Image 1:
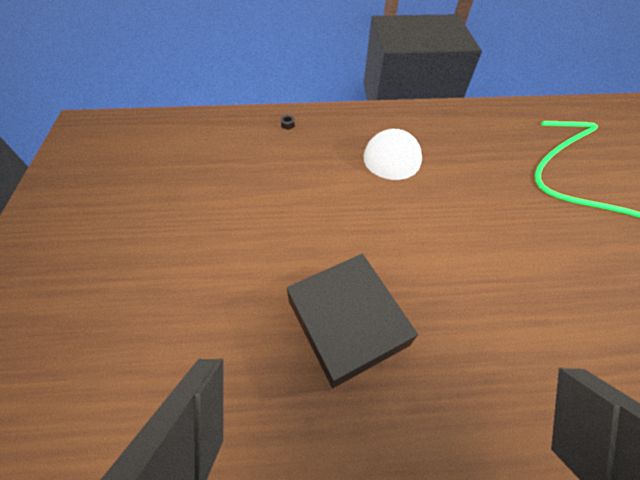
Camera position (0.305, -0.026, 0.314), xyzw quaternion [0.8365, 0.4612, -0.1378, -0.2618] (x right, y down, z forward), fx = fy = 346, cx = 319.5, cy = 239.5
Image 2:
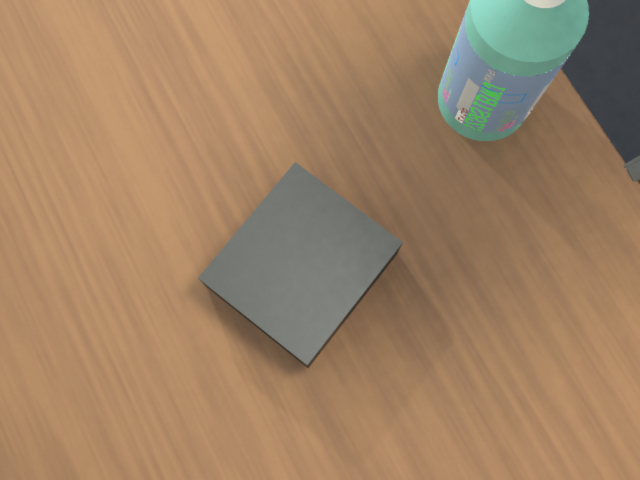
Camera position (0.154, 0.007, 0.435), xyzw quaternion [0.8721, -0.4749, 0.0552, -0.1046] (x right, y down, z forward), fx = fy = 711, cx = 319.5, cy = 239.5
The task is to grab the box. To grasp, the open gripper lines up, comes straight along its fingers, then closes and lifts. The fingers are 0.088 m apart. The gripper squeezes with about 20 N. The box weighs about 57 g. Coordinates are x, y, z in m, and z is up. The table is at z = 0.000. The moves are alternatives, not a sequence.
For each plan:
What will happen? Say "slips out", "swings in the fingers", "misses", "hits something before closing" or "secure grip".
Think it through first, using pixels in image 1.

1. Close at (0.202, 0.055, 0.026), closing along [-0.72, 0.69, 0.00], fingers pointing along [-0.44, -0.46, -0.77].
Open fingertips: (321, 349) and (338, 260)
Their height above the table: 0.026 m
Way in: a finger hits the box at (343, 352).
Answer: hits something before closing

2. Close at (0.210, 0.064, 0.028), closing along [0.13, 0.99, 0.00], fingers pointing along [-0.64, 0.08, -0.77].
Open fingertips: (298, 322) and (386, 284)
Their height above the table: 0.028 m
Way in: clear.
The fingers overlap it by 0.013 m from their tips.
Width at the pads: 0.080 m
Once gripped, the pads press on it head-on.
Weight: about 57 g
Center of mass: (348, 316)
The pads can hold that.
Answer: secure grip

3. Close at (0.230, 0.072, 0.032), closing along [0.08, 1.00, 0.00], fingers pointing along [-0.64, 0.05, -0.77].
Open fingertips: (320, 338) and (407, 293)
Their height above the table: 0.032 m
Way in: a finger hits the box at (327, 353).
Answer: hits something before closing

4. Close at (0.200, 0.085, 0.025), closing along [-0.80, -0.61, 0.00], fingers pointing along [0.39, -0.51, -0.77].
Open fingertips: (311, 269) and (402, 299)
Their height above the table: 0.025 m
Way in: clear.
The fingers overlap it by 0.018 m from their tips.
They meet a corner or a slope.
That's too steep for friction to hold.
Answer: slips out

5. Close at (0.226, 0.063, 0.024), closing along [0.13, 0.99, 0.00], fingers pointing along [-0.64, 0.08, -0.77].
Open fingertips: (308, 340) and (396, 299)
Their height above the table: 0.024 m
Way in: clear.
The fingers overlap it by 0.019 m from their tips.
Width at the pads: 0.080 m
Once gripped, the pads press on it head-on.
Weight: about 57 g
Center of mass: (348, 316)
The pads can hold that.
Answer: secure grip
